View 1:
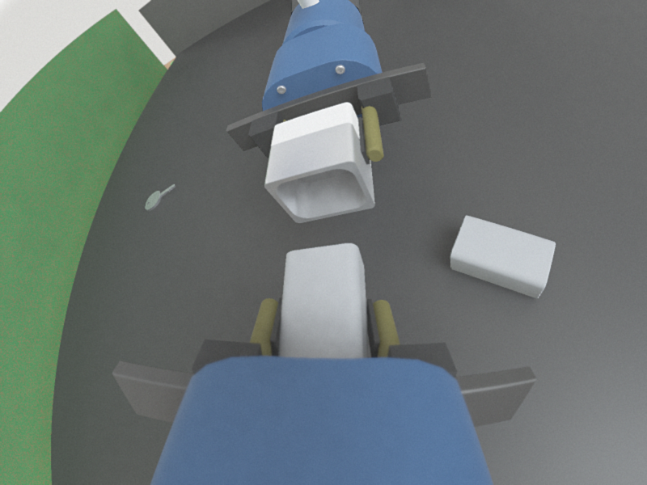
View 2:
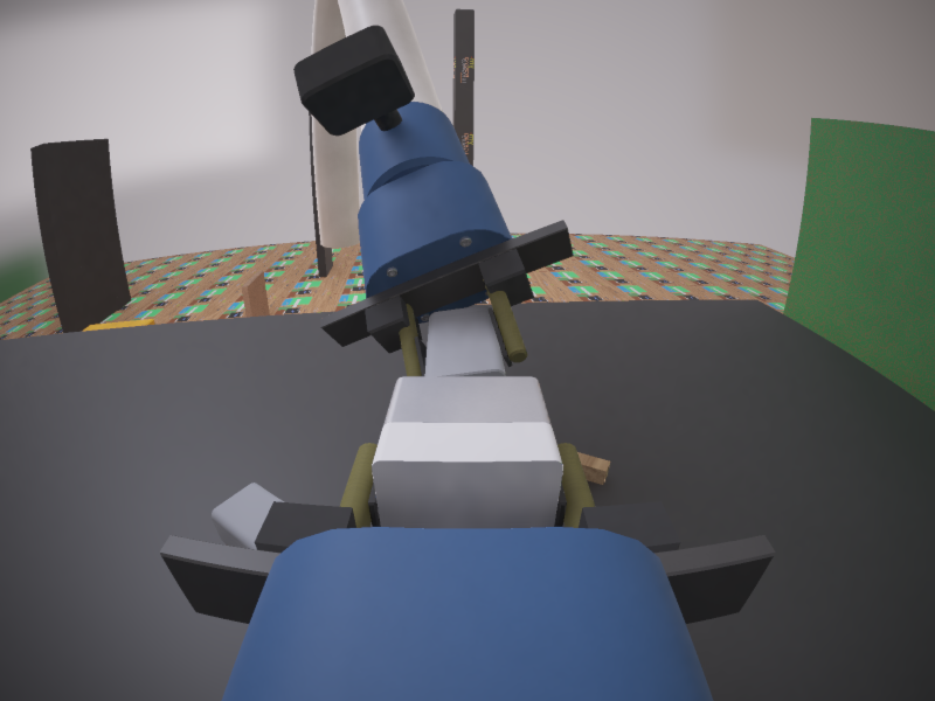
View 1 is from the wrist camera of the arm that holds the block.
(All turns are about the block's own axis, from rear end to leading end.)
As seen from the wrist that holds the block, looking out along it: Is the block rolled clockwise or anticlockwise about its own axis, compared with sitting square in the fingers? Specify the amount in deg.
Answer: Anticlockwise, 14.9 degrees

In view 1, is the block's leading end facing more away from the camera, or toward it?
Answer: Away

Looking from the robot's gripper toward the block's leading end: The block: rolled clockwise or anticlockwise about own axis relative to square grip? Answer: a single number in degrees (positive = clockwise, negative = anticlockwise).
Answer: -14.9
